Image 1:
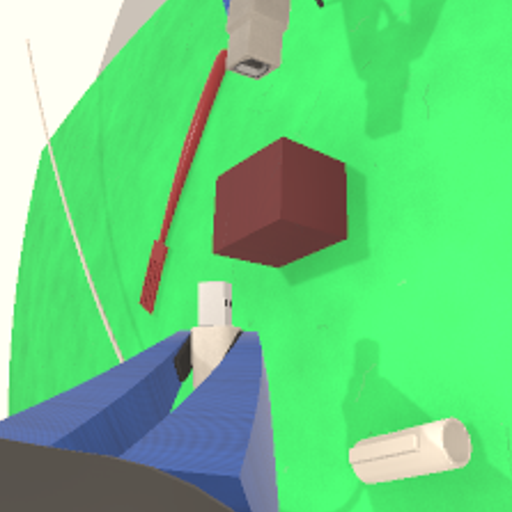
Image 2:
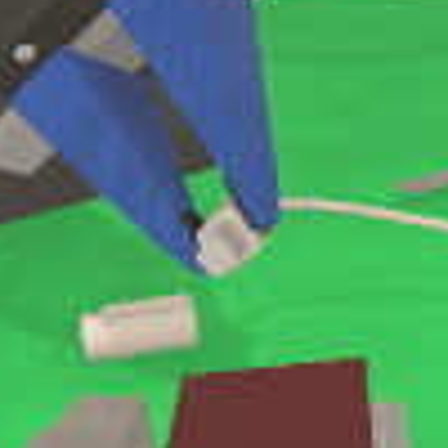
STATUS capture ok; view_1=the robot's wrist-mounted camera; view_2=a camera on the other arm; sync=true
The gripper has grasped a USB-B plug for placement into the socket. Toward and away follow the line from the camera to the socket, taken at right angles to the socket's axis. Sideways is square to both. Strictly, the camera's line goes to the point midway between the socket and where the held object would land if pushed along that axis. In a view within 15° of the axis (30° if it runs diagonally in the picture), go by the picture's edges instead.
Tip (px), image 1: (215, 282)
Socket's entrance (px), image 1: (252, 67)
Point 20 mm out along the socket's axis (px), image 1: (248, 125)
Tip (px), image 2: (215, 258)
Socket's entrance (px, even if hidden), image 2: (116, 431)
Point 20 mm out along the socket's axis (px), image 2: (149, 380)
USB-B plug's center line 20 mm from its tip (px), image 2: (234, 232)
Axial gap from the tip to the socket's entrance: 67.2 mm
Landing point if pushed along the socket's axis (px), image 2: (123, 388)
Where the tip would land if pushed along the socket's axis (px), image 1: (228, 63)
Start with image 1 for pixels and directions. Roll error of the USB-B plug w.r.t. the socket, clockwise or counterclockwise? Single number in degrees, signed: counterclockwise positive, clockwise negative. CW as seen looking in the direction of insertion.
-37.7
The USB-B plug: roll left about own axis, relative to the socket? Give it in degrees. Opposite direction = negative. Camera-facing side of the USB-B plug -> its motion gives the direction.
-37.7
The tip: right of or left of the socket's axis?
Left
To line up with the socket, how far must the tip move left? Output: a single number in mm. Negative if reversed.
-7.8
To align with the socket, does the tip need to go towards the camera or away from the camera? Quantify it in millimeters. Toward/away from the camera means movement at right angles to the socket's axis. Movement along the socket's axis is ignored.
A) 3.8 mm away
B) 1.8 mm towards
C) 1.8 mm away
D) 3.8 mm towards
C
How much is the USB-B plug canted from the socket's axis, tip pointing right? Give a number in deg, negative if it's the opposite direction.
0.0
